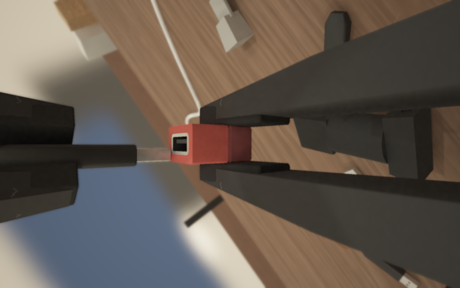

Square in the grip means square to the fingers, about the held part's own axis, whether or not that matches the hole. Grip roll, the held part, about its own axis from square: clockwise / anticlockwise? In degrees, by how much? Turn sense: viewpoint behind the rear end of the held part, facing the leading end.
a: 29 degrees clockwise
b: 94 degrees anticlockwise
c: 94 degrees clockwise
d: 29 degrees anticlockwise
a

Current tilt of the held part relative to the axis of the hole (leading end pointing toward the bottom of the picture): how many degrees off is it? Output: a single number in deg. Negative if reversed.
0

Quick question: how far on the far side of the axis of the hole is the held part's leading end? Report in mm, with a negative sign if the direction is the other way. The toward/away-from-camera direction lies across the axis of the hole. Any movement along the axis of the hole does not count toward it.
12.0

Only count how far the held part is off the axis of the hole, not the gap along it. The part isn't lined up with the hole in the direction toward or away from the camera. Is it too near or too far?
Too far
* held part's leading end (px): [165, 154]
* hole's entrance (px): [179, 143]
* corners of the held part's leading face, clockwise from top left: [160, 148], [171, 148], [171, 160], [160, 159]
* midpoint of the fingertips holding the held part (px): [74, 155]
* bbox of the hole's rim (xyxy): [172, 136, 187, 151]
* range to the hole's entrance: 8.8 cm
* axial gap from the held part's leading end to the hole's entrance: 0.8 mm
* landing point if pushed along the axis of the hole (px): [167, 154]
